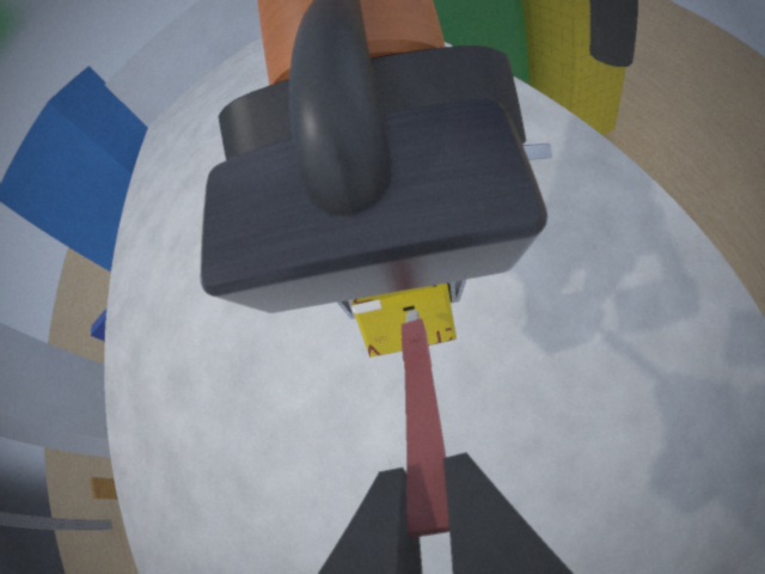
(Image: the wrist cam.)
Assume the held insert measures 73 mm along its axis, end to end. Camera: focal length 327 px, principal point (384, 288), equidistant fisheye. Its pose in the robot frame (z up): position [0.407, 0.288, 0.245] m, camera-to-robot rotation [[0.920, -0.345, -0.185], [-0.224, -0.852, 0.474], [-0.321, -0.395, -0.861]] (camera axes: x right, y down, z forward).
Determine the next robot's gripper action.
Turn the held insert 4° clockwise, as seen from its back end. Move the held insert 1.0 mm to the left and 1.9 mm away from the viewer. Then push it straight in.
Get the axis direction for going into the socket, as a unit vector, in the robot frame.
[0.00, 0.80, -0.60]
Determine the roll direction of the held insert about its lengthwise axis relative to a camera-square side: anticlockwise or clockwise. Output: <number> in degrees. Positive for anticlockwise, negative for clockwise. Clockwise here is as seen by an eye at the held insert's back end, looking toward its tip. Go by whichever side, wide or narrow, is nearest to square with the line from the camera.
+11
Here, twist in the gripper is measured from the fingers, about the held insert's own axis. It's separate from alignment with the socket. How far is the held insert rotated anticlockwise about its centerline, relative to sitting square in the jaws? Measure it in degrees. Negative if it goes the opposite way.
-2
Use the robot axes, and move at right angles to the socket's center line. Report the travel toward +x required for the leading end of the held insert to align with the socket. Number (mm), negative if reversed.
-1.5
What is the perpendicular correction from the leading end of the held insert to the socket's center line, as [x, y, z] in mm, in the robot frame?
[-1.5, -1.0, -1.3]
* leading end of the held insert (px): (412, 312)
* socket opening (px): (408, 308)
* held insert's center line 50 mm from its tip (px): (424, 428)
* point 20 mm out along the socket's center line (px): (412, 341)
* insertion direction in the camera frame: [0.02, -0.44, 0.90]
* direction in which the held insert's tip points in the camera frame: [0.02, -0.42, 0.91]
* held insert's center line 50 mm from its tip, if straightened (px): (425, 431)
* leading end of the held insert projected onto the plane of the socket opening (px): (411, 303)
